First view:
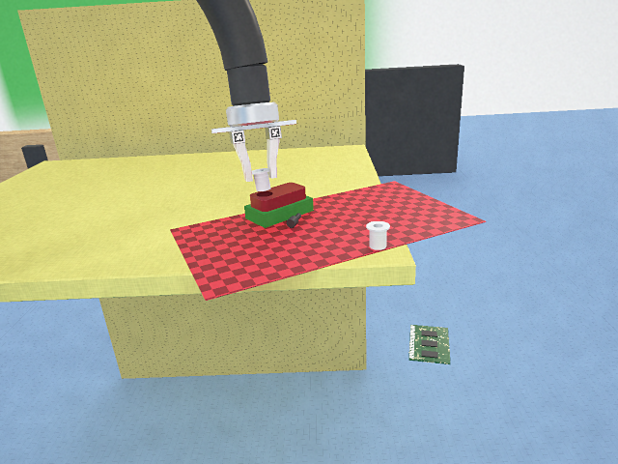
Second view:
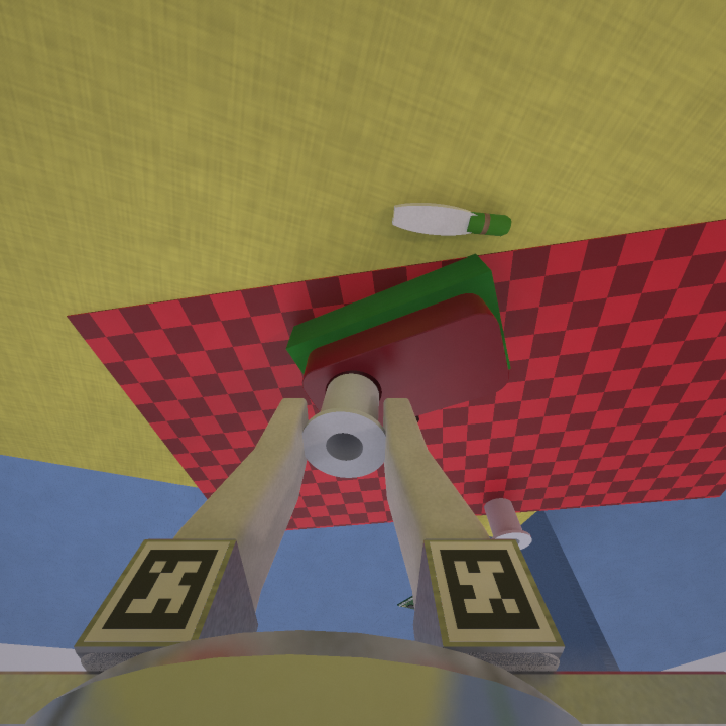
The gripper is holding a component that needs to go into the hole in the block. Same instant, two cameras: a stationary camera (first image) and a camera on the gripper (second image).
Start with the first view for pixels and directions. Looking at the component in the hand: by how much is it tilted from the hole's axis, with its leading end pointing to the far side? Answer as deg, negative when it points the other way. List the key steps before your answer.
If it were straight, the component would be seen about 71° from end-on
It's seen about 77° from end-on
Its tail end leans 77 - 71 = 6° to the far side, so its leading end points to the near side
Answer: -6
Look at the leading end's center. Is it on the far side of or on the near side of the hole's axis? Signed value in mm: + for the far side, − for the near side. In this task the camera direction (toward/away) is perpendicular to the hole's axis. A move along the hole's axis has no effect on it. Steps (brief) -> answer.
The first view: leading end at (263, 189), hole at (264, 194)
The second view: leading end at (352, 396), hole at (353, 393)
Let g be the gap along the axis, d the offset away from the first view's camera, and s the offset to the right in the first view
s ≈ -0.8 mm
In the first view it looks 6.7 mm out along the axis: 0.95 g + 0.33 d = 6.7
In the second view it looks 1.2 mm out along the axis: 0.66 g - 0.75 d + 0.1 s = 1.2
Solving: g = 5.9 mm, d = 3.4 mm
Answer: 3.4
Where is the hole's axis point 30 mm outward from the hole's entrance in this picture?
(262, 174)
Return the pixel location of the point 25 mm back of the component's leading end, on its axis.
(260, 172)
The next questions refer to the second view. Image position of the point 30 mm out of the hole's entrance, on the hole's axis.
(351, 450)
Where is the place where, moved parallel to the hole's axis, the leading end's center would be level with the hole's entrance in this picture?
(353, 386)
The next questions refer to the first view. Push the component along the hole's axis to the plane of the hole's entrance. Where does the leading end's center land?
(264, 193)
